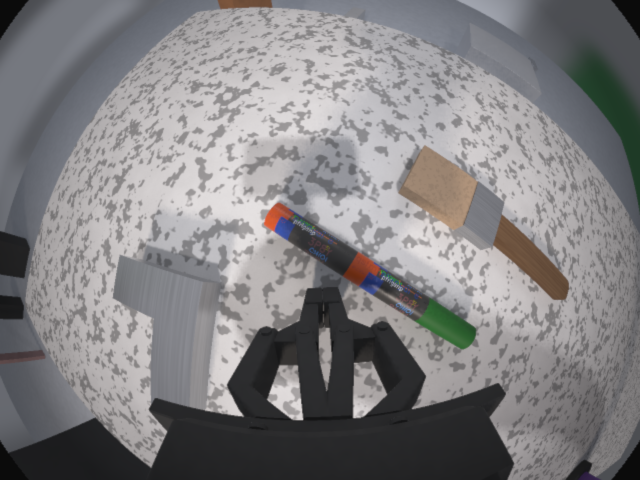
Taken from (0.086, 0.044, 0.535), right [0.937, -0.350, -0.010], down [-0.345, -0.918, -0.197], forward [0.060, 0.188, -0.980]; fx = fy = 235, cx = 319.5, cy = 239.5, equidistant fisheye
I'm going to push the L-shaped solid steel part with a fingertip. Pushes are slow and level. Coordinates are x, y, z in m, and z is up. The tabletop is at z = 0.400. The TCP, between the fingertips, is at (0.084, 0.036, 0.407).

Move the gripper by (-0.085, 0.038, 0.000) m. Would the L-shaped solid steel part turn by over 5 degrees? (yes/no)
yes

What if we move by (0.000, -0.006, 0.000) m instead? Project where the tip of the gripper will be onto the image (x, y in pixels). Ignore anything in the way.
(326, 310)

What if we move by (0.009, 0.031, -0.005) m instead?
(318, 242)

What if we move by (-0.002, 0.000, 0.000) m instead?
(320, 301)
